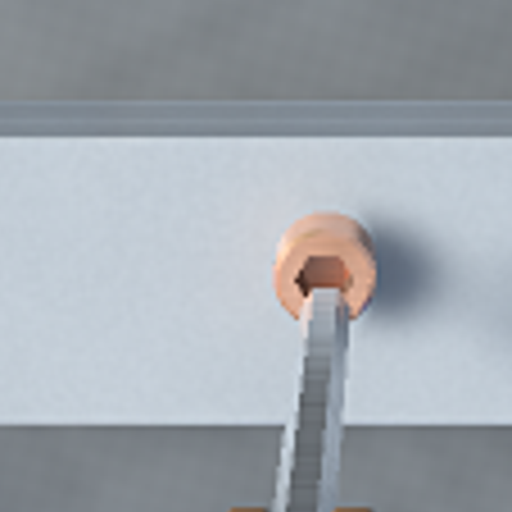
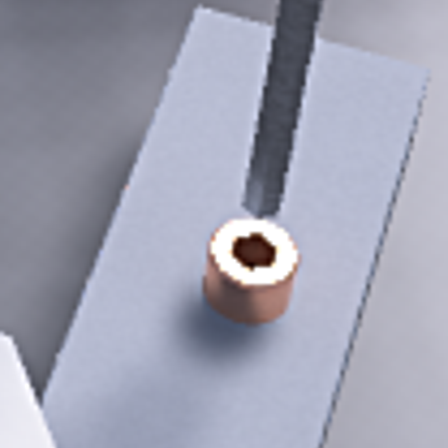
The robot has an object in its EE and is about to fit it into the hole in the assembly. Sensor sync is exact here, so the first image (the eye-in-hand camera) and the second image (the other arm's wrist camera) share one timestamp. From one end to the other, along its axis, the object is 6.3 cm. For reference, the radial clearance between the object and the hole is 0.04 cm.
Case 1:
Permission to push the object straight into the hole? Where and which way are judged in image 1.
Yes. It's lined up and straight, so guide it straight in.
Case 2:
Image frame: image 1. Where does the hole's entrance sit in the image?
(324, 280)
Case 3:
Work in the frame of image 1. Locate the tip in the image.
(325, 307)
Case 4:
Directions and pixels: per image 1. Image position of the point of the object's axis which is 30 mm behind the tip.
(310, 453)
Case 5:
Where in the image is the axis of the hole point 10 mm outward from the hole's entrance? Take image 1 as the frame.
(320, 321)
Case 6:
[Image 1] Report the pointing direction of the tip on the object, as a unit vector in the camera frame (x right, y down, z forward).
[0.00, -0.19, 0.98]
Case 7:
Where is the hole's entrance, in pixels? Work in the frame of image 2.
(254, 251)
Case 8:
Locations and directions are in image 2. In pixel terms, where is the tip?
(262, 205)
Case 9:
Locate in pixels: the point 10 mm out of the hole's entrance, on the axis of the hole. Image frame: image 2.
(268, 176)
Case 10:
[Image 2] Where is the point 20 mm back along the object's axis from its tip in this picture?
(293, 43)
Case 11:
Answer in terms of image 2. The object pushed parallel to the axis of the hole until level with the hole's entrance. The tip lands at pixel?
(252, 254)
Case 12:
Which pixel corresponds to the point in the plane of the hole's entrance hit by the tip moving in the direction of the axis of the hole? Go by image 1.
(328, 280)
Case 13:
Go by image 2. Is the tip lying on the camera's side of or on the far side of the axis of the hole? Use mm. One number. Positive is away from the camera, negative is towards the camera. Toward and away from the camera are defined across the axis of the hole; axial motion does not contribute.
-0.3
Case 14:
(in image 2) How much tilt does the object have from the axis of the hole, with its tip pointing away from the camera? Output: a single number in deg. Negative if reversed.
0
